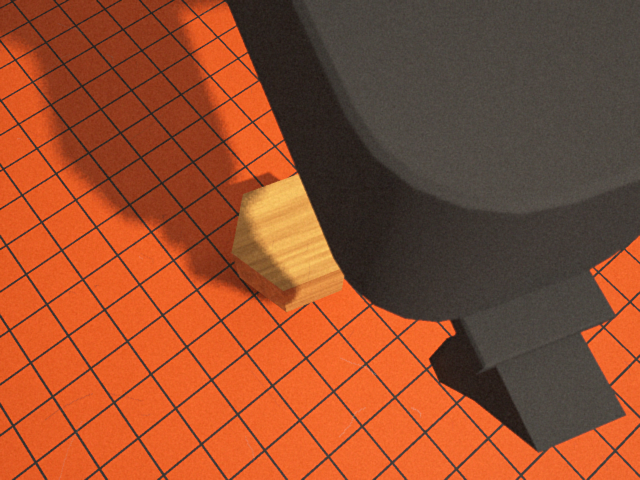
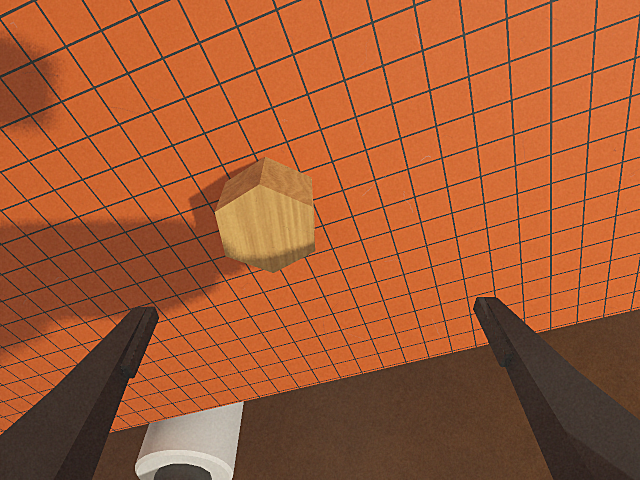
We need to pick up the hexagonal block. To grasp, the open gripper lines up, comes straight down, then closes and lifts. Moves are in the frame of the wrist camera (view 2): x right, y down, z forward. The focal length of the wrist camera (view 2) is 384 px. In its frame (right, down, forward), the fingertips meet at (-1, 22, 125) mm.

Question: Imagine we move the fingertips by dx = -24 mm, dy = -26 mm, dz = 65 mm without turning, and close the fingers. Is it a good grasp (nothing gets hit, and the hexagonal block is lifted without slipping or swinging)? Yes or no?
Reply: Yes

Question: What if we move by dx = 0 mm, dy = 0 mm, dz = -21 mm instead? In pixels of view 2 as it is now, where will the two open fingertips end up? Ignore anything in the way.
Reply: (124, 326) and (505, 315)

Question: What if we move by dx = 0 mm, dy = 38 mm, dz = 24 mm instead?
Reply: (183, 399) and (449, 390)

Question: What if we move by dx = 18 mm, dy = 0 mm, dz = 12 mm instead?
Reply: (222, 305) and (510, 296)

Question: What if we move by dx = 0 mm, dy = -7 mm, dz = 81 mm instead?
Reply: (221, 270) and (413, 265)

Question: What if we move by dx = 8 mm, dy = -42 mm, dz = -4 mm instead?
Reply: (178, 180) and (505, 172)

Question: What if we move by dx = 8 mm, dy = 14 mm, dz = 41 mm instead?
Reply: (217, 325) and (455, 318)

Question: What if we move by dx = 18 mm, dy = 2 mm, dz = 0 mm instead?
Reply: (214, 316) and (529, 307)
